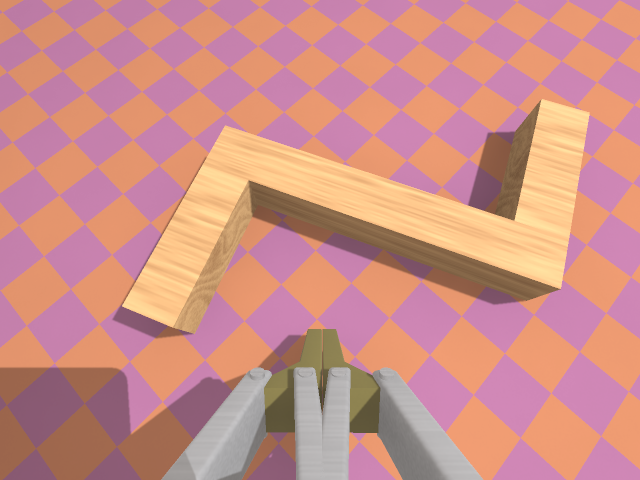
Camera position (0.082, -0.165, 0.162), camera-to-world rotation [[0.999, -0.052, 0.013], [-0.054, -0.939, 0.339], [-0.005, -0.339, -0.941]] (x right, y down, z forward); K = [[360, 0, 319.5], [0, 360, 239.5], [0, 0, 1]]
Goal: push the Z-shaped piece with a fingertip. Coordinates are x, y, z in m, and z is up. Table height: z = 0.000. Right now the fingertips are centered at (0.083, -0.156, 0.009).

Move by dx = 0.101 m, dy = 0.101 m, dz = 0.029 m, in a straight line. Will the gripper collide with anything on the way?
Yes

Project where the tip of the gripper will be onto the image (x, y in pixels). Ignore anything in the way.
(543, 86)

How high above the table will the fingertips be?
0.038 m

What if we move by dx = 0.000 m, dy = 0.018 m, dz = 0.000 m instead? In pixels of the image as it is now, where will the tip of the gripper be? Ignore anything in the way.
(319, 302)

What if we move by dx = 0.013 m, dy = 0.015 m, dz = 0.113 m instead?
(420, 162)
